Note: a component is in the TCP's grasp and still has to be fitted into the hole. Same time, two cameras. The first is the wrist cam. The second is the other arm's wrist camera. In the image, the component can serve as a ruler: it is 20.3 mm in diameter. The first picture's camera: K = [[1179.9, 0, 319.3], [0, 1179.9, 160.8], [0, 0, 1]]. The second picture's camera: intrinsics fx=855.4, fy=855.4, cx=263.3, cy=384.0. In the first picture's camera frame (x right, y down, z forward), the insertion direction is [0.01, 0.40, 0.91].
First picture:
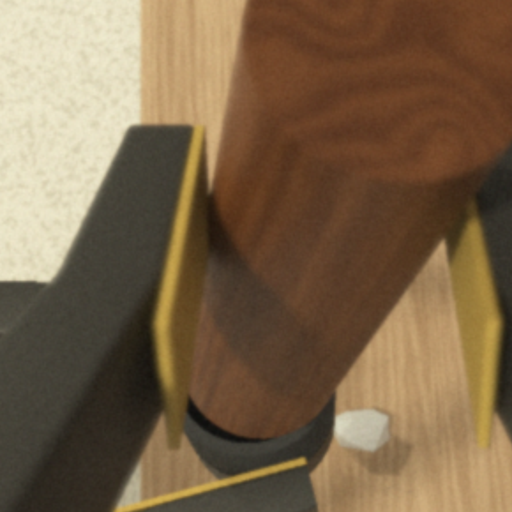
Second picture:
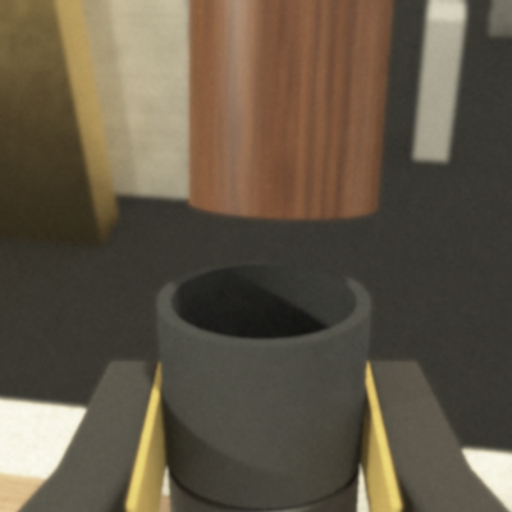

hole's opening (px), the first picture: [249, 366]
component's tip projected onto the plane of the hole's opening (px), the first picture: [264, 377]
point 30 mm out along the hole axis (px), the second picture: [263, 6]
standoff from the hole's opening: 10 mm
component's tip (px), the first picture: [260, 358]
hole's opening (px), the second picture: [263, 298]
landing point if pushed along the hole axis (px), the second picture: [281, 292]
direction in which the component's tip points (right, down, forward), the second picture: [-0.03, 0.94, 0.34]

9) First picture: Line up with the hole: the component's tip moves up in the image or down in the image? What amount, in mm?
2 mm up

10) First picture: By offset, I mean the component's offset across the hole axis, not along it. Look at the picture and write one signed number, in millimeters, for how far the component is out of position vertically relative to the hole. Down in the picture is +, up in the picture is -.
+2 mm

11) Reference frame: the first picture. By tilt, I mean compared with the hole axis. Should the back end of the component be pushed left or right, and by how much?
Left, 9°

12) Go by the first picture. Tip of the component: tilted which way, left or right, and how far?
9° to the left

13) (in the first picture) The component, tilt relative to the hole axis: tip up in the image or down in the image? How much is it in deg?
1° down
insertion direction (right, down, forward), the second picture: [0.00, 0.87, 0.49]
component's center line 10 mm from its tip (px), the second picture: [286, 106]
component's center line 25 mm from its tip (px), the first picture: [285, 300]
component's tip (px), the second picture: [282, 203]
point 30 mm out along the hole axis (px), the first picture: [232, 302]
